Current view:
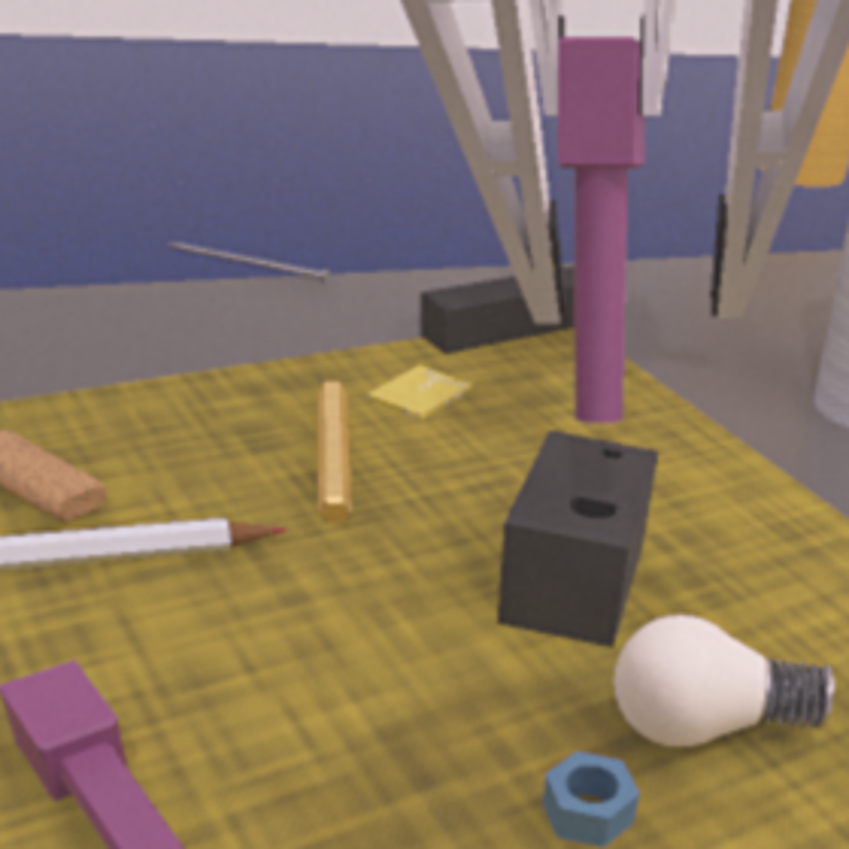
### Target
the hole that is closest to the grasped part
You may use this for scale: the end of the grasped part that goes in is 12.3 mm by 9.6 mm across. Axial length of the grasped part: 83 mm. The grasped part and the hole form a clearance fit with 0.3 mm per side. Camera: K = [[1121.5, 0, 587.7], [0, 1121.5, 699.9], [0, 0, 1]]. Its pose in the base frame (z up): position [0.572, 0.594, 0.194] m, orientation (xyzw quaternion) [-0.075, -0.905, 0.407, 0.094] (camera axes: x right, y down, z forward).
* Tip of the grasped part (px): (598, 418)
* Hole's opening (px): (593, 504)
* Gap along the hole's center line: 27 mm
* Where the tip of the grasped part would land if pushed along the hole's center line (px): (586, 511)
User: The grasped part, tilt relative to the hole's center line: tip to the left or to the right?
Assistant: Right
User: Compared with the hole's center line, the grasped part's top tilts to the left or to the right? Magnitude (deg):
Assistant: 7 deg left
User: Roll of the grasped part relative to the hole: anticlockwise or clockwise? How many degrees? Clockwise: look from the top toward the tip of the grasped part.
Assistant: Hard to tell from this view: probably between 11 deg clockwise and 19 deg anticlockwise. I'd look again from closer, or from another side.
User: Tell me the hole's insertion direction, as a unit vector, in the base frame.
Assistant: [0.00, 0.00, -1.00]
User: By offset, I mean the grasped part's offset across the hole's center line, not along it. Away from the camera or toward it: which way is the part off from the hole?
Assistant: toward
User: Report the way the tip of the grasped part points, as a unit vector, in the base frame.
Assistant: [-0.04, 0.27, -0.96]
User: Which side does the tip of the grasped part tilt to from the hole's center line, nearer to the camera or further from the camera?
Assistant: Nearer
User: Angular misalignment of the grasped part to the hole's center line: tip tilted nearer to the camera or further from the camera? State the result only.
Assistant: Nearer
